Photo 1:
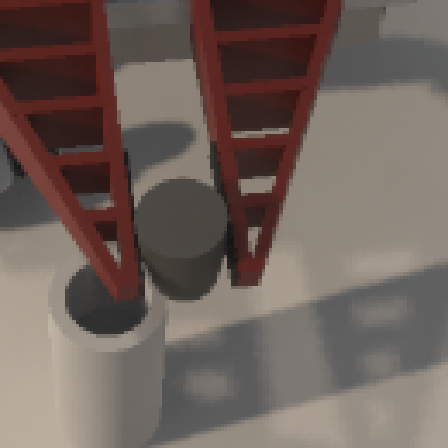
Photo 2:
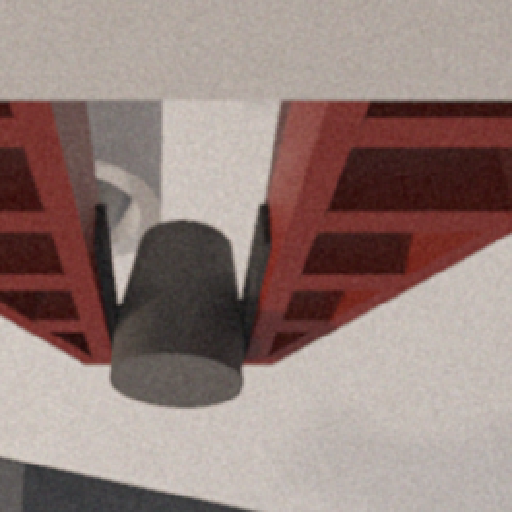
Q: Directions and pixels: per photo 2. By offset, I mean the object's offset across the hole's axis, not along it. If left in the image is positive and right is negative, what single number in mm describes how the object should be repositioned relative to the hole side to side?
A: +16 mm
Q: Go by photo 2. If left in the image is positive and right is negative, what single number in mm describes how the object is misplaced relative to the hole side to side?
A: -16 mm
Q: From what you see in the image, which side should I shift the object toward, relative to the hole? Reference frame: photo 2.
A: The left
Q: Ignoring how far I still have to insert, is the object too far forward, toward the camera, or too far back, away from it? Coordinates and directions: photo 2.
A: It's too far forward.
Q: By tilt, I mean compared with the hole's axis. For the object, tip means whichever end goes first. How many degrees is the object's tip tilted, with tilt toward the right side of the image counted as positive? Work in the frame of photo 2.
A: 4°
